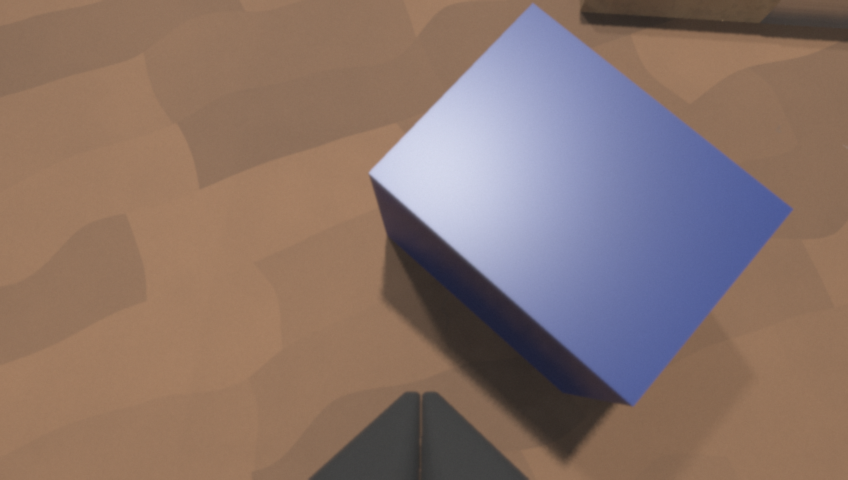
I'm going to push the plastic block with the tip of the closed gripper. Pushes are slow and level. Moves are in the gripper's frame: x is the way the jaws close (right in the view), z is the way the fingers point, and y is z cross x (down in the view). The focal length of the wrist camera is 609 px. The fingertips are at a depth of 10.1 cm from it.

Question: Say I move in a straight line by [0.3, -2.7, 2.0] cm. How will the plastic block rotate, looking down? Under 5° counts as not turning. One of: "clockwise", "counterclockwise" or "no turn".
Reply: clockwise
